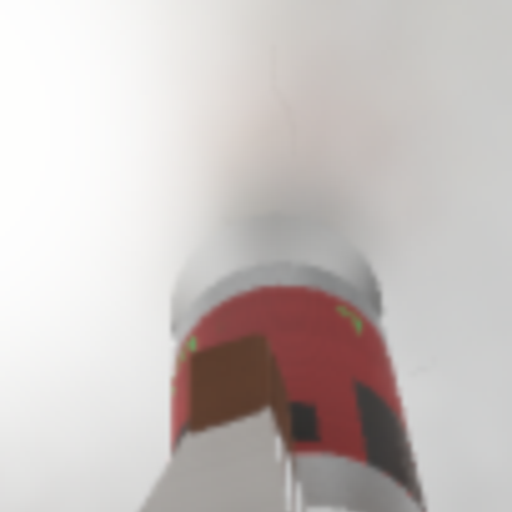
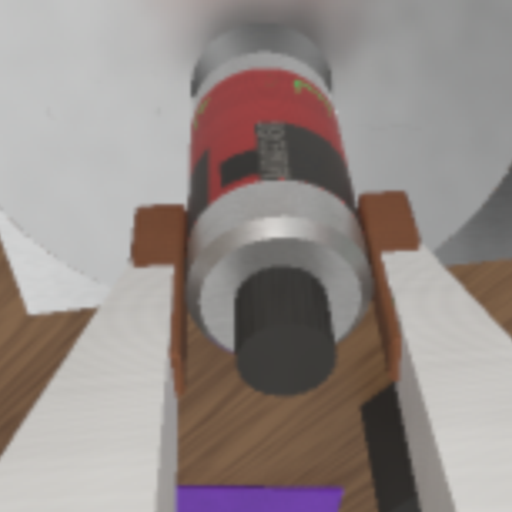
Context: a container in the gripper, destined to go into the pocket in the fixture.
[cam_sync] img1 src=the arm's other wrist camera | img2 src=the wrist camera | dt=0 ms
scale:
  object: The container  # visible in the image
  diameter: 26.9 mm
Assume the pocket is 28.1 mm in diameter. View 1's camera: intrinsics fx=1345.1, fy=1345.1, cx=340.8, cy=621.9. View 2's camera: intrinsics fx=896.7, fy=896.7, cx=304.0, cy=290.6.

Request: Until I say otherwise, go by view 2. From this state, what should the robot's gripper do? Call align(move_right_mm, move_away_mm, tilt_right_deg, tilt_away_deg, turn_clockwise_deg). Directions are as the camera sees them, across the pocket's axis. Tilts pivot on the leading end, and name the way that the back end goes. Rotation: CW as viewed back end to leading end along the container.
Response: align(0.3, 0.1, 0, 0, 0)
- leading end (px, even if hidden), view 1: (280, 355)
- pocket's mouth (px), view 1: (276, 317)
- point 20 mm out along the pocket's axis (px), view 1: (284, 393)
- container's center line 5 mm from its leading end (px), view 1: (282, 375)
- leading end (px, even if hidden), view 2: (262, 114)
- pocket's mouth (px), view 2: (262, 90)
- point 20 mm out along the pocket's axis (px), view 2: (267, 141)
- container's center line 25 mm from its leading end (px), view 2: (269, 186)
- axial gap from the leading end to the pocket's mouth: 9.9 mm
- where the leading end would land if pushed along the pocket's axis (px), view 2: (260, 90)
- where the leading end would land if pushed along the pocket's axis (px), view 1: (277, 319)
